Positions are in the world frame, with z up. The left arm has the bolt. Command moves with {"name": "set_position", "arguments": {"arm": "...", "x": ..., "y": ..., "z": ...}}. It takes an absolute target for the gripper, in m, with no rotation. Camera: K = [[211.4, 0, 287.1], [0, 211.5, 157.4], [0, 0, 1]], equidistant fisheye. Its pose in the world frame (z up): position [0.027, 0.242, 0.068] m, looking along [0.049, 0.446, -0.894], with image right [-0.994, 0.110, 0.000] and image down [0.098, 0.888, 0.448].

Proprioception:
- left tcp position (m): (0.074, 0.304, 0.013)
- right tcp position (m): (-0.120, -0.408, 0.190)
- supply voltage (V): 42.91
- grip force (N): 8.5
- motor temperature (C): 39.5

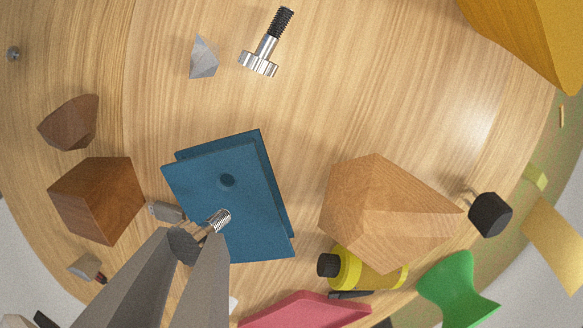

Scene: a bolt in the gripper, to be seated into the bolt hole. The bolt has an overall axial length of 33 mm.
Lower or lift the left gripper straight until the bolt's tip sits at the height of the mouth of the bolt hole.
{"name": "set_position", "arguments": {"arm": "left", "x": 0.074, "y": 0.304, "z": 0.001}}
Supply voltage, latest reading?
42.91 V
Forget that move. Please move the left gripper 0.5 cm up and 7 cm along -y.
{"name": "set_position", "arguments": {"arm": "left", "x": 0.074, "y": 0.234, "z": 0.018}}
